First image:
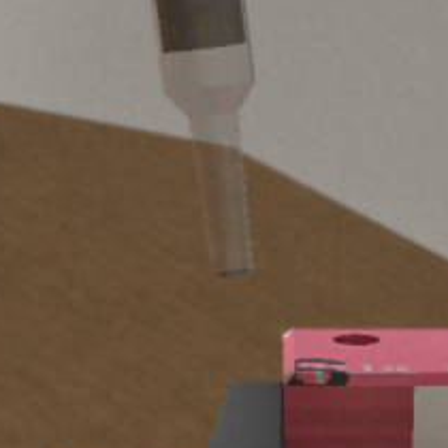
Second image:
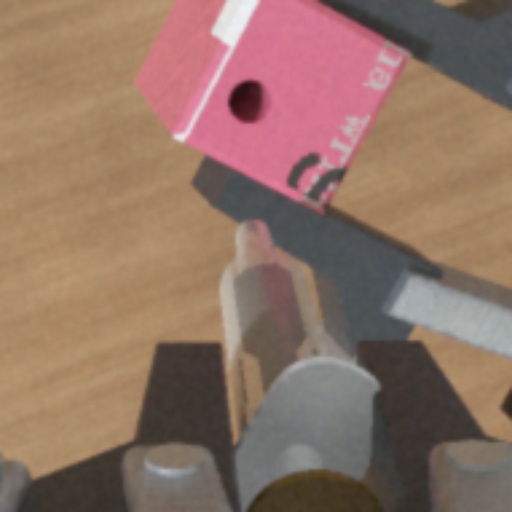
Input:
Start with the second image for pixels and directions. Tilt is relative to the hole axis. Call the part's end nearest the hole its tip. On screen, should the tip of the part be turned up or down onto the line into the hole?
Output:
down
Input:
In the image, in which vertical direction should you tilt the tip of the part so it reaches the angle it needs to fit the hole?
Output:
Down
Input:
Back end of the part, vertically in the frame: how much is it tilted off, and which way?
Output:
5°, down
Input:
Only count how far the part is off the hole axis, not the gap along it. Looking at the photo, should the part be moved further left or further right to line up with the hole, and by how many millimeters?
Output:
Further right, 1 mm
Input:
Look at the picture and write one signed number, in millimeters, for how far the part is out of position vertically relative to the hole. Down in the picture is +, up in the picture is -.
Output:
+16 mm
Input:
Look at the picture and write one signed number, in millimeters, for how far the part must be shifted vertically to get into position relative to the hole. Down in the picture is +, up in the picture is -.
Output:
-16 mm
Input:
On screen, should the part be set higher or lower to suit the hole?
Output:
higher
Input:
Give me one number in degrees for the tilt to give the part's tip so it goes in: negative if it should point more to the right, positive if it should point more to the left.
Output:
+6°
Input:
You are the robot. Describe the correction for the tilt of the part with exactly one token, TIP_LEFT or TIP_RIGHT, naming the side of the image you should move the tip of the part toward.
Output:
TIP_LEFT
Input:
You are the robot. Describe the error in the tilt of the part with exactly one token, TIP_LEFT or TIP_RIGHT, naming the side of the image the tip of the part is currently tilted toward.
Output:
TIP_RIGHT
